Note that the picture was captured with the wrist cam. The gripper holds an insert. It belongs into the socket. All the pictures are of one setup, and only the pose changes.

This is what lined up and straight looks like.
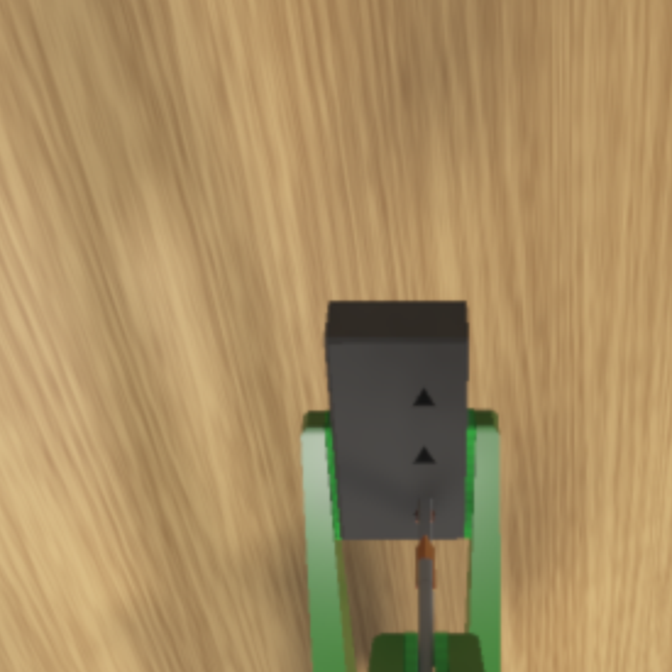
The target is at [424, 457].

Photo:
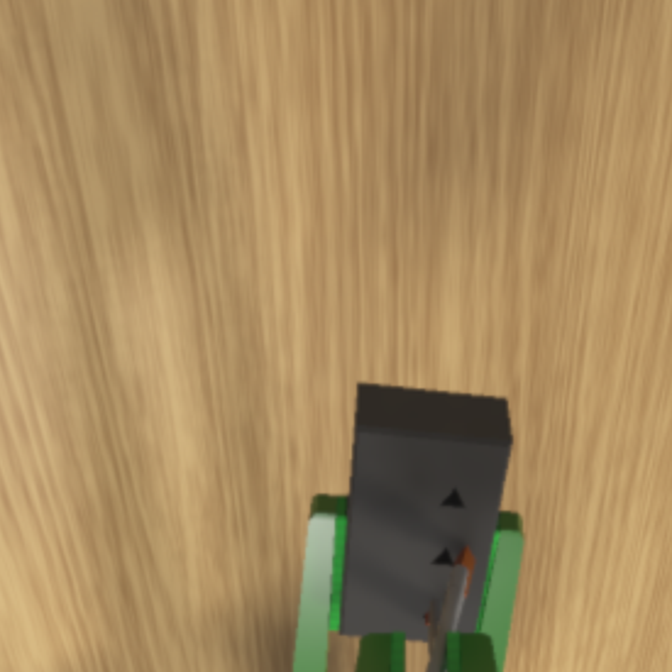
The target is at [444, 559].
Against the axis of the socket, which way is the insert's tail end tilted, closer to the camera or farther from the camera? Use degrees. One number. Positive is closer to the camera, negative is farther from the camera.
3
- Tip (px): [466, 553]
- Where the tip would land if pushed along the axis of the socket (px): [466, 552]

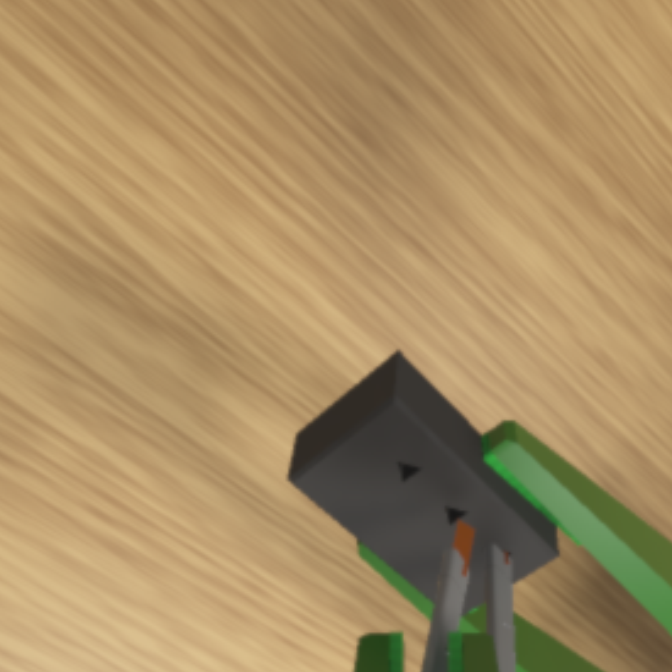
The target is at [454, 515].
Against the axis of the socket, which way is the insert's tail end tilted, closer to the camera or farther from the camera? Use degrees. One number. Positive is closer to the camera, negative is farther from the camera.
-6
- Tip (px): [463, 527]
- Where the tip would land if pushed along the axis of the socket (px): [463, 503]

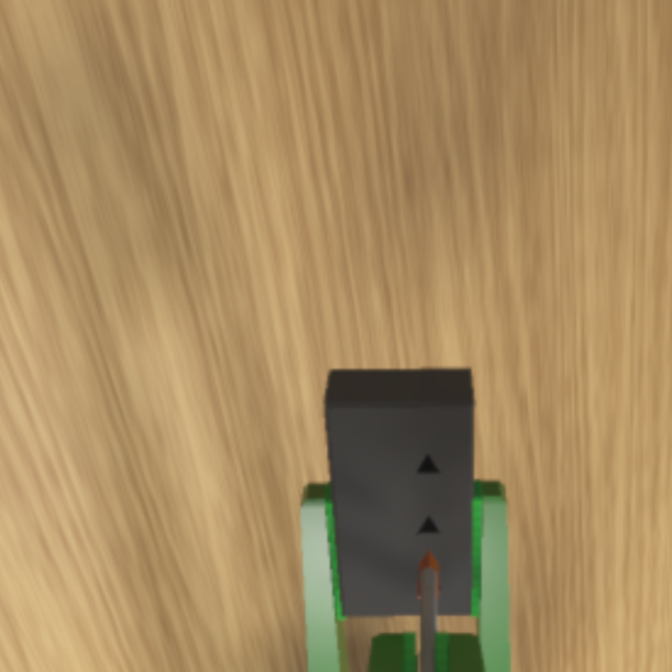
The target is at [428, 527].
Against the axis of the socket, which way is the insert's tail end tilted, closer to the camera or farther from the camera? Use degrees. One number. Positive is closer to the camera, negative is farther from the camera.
0
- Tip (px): [428, 558]
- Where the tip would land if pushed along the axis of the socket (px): [428, 528]

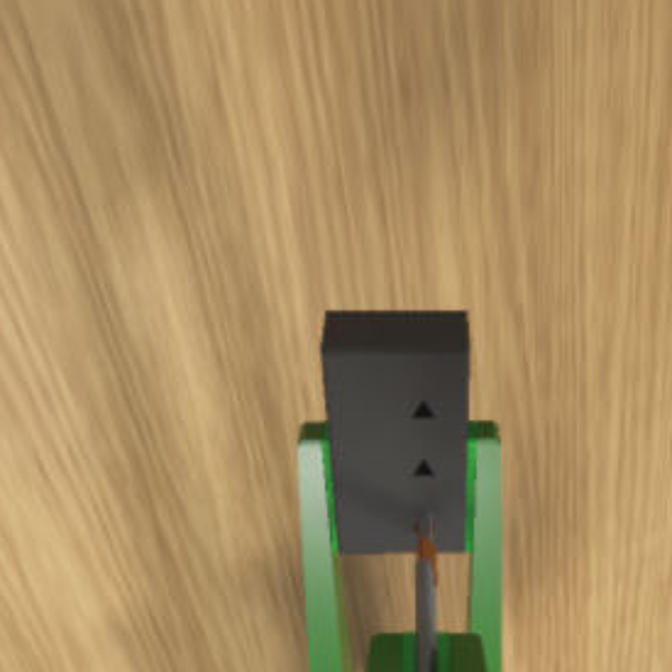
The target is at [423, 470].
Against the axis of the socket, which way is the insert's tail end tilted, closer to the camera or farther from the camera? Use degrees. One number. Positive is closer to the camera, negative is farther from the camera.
0
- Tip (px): [425, 543]
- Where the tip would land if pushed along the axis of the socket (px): [424, 475]

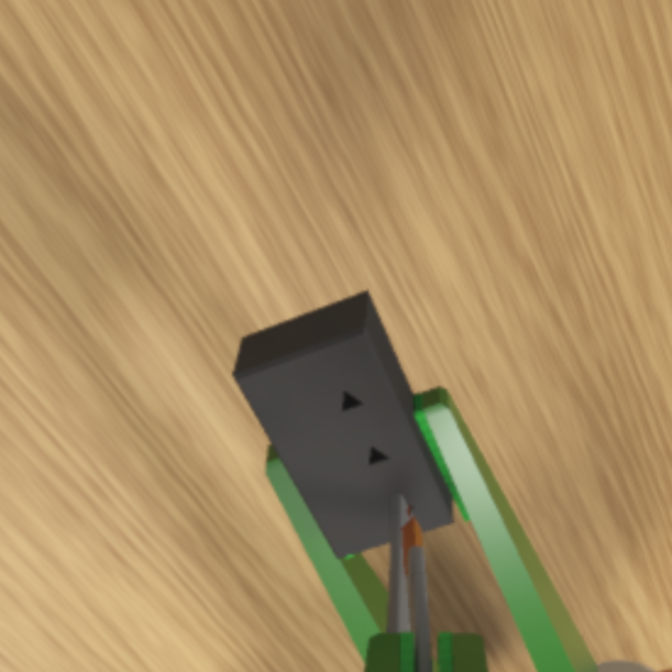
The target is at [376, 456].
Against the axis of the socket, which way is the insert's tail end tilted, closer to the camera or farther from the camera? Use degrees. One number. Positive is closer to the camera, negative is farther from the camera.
-9
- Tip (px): [412, 523]
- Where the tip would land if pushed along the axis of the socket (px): [412, 447]

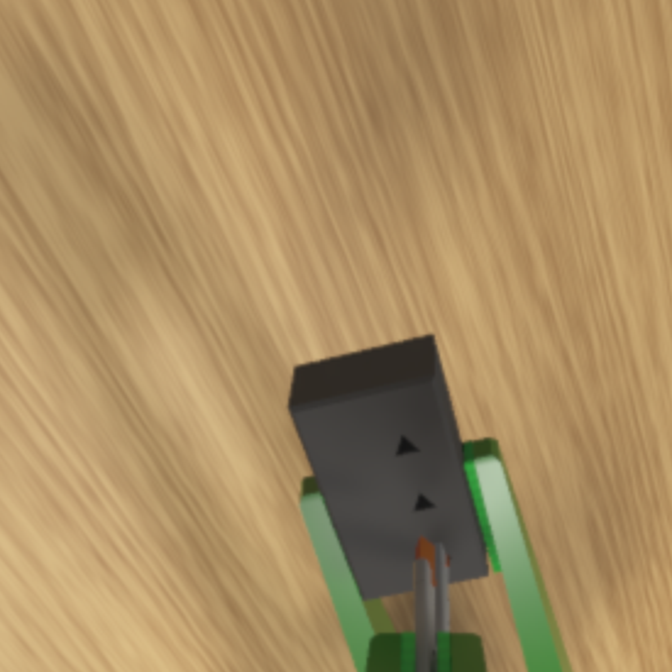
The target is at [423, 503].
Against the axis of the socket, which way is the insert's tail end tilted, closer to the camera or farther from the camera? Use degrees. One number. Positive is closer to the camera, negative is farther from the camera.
0
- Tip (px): [423, 543]
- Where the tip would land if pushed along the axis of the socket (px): [422, 503]

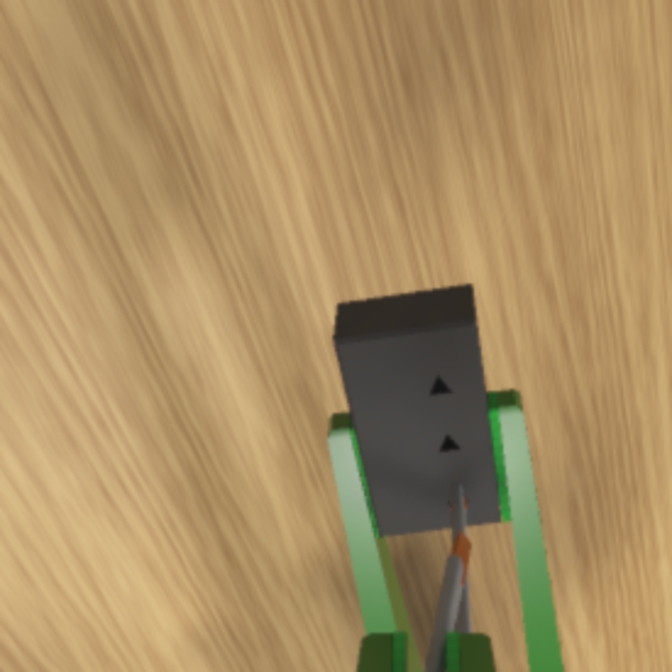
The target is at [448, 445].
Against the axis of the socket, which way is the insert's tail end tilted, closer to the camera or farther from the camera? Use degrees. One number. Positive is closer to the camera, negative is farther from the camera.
-2
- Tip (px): [461, 538]
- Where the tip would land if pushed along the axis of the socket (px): [457, 447]
